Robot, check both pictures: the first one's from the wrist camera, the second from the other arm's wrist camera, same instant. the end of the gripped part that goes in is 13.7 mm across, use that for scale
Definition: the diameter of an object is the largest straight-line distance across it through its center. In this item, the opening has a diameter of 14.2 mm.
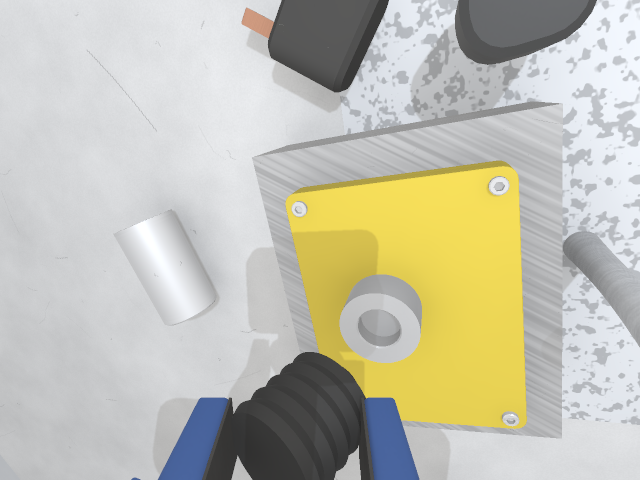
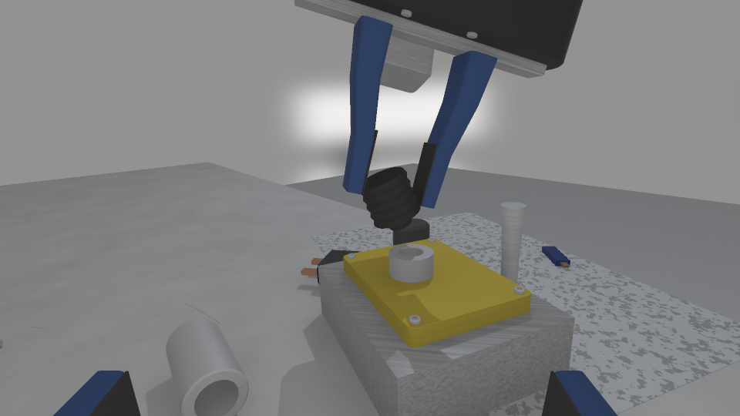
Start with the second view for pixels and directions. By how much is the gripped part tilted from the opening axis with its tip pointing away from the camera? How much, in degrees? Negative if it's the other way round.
8

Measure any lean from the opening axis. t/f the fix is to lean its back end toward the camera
false

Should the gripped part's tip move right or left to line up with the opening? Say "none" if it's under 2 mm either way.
Right

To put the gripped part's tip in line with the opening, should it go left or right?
Right

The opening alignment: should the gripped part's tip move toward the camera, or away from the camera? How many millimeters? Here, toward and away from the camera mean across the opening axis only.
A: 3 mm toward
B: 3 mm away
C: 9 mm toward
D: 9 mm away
D

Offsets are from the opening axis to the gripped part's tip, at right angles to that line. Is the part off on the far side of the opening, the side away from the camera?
No

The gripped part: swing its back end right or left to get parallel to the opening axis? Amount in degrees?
20 degrees right

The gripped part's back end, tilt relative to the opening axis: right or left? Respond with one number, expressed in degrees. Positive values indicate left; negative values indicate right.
20
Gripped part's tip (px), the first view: (340, 383)
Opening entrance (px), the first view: (378, 329)
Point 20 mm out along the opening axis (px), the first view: (368, 370)
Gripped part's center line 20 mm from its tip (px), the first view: (295, 431)
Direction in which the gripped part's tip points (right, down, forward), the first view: [0.60, -0.30, 0.74]
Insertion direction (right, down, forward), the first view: [0.27, -0.34, 0.90]
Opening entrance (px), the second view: (411, 251)
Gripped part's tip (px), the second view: (400, 224)
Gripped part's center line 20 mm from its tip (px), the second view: (387, 193)
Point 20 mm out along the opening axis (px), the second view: (410, 220)
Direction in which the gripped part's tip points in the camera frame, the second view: [0.38, 0.86, 0.33]
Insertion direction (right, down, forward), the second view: [0.04, 0.97, 0.25]
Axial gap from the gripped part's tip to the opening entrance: 20 mm
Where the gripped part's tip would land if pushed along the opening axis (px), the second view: (401, 257)
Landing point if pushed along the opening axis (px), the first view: (354, 341)

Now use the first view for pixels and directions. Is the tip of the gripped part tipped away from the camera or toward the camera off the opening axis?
Toward
